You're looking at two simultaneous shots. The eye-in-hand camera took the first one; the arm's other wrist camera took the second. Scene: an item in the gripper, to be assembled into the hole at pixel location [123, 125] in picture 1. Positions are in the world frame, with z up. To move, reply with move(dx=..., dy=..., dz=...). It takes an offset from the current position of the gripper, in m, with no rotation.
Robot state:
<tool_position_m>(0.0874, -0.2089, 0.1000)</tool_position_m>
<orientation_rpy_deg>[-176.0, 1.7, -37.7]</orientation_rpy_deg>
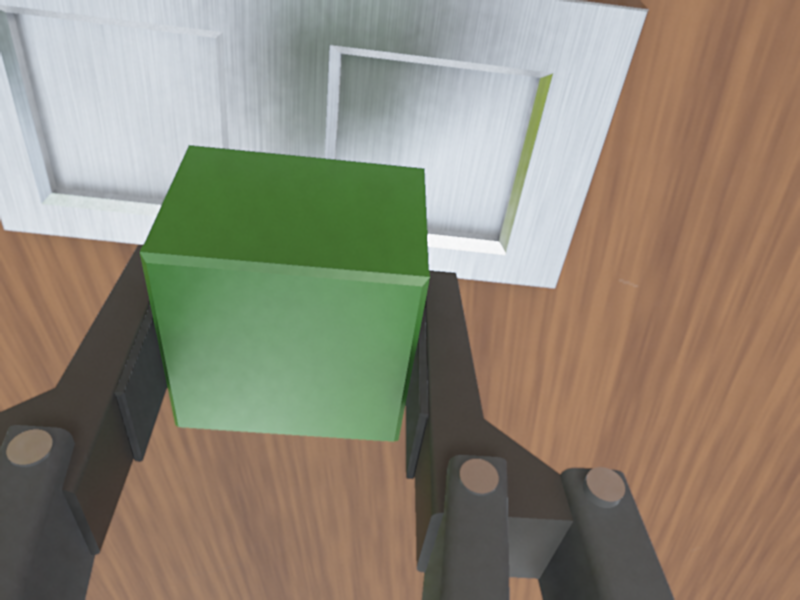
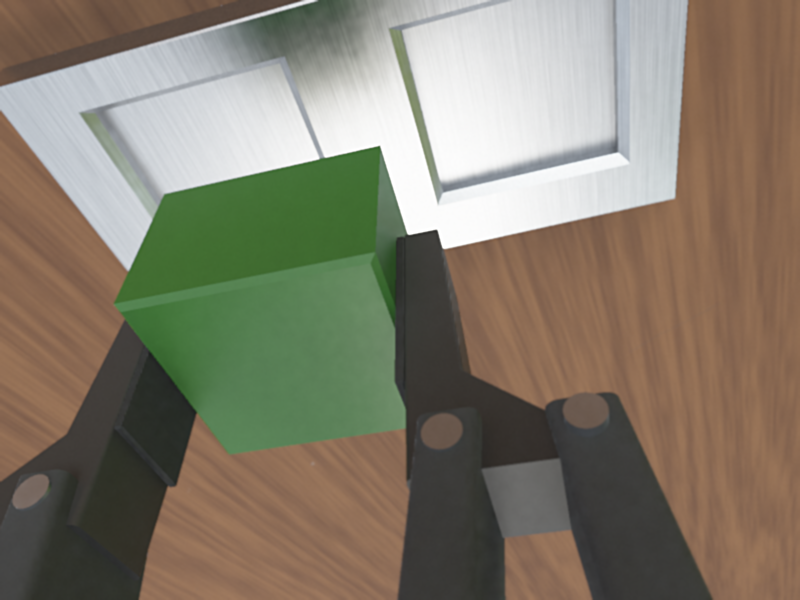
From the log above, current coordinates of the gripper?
(0.0874, -0.2089, 0.1000)

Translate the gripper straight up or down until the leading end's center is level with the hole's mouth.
move(dx=0.0000, dy=0.0000, dz=-0.0343)
